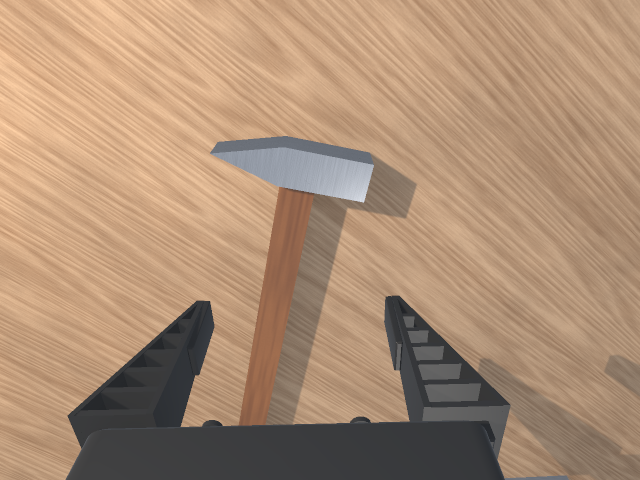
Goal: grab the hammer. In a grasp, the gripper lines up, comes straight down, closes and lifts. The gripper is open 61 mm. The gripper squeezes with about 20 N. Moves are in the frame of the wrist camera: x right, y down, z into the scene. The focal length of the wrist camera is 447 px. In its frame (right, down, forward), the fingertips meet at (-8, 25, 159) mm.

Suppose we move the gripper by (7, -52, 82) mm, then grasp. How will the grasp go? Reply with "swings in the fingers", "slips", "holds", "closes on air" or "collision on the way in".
holds
